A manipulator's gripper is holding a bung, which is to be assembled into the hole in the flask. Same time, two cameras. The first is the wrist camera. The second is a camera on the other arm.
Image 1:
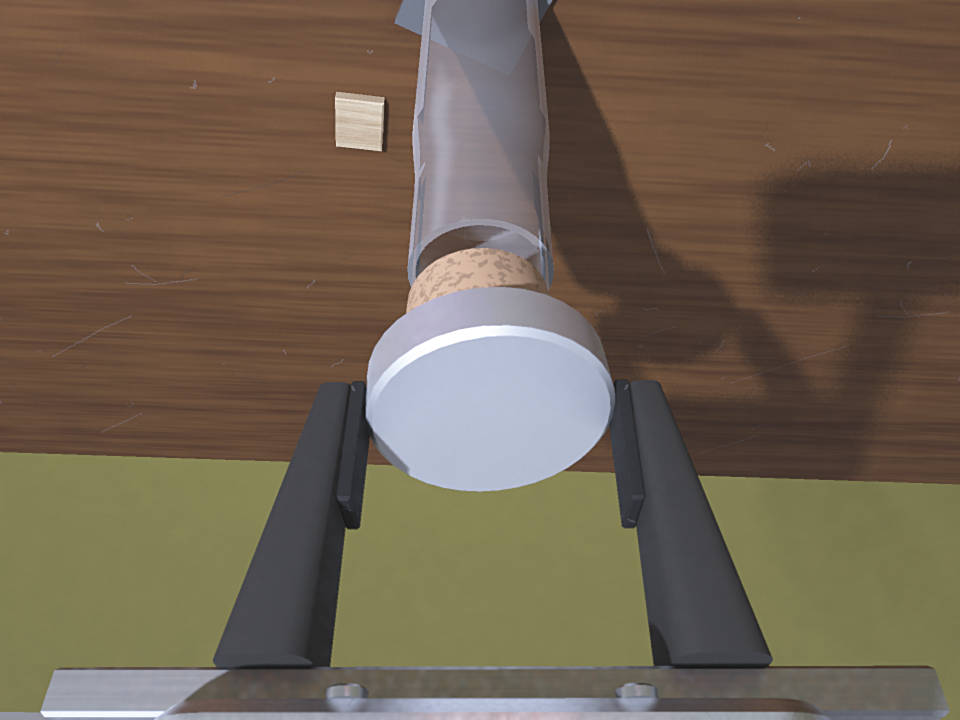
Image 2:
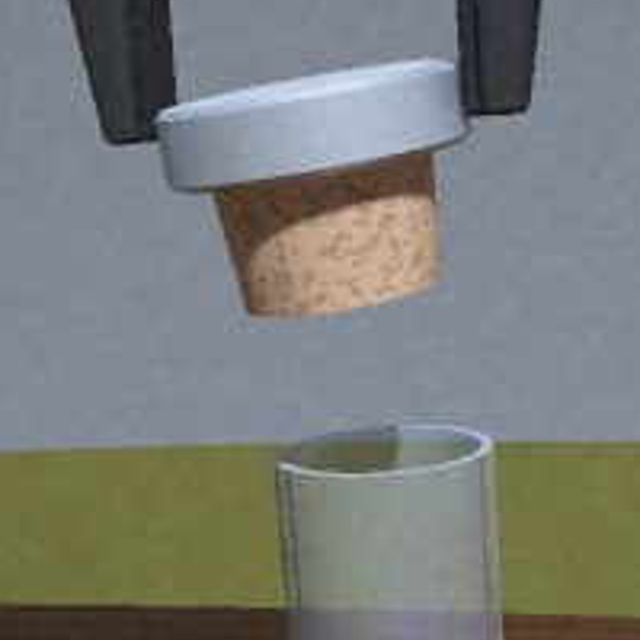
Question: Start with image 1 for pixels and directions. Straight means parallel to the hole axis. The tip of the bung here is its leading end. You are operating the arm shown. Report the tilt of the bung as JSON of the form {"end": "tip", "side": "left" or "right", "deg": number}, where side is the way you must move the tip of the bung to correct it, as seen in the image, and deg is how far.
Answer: {"end": "tip", "side": "right", "deg": 5}
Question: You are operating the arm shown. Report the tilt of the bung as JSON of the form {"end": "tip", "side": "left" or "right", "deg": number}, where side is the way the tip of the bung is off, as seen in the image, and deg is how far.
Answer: {"end": "tip", "side": "left", "deg": 5}
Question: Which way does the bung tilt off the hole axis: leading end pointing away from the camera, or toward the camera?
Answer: Away
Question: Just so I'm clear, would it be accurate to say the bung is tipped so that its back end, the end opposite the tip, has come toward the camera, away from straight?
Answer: Yes
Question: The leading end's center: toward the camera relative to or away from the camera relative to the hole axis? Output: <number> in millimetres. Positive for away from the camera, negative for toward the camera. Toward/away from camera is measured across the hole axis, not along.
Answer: -18
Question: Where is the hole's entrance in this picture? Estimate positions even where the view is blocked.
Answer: (480, 274)
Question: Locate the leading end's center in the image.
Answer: (478, 304)
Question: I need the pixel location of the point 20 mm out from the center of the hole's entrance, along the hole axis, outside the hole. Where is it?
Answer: (480, 341)
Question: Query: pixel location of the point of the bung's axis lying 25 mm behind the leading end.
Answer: (490, 403)
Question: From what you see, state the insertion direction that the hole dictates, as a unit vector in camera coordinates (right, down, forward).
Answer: [0.00, -0.78, 0.63]
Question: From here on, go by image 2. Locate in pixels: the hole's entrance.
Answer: (382, 449)
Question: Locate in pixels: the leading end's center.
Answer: (343, 291)
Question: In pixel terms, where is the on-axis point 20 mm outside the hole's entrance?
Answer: (373, 318)
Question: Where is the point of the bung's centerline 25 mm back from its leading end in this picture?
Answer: (311, 111)
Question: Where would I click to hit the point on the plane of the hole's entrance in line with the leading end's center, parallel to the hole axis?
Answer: (357, 478)
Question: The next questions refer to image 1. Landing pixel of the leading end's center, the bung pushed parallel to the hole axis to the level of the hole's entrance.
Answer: (478, 212)
